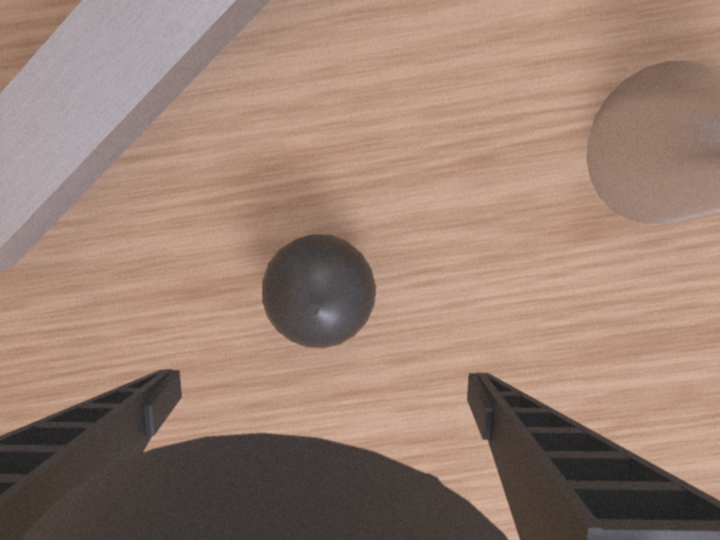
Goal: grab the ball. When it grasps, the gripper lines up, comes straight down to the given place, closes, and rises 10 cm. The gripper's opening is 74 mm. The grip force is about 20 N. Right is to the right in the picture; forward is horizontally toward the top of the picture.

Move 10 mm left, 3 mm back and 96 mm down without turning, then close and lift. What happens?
It's held firmly, and lifts cleanly.

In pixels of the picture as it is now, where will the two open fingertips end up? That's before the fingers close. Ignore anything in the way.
(237, 290) and (402, 291)

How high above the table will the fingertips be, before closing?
25 mm

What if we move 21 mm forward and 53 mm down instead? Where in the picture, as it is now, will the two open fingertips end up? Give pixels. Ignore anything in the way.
(230, 258) and (440, 260)

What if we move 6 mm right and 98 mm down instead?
(272, 281) and (437, 283)

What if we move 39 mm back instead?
(194, 510) and (459, 514)
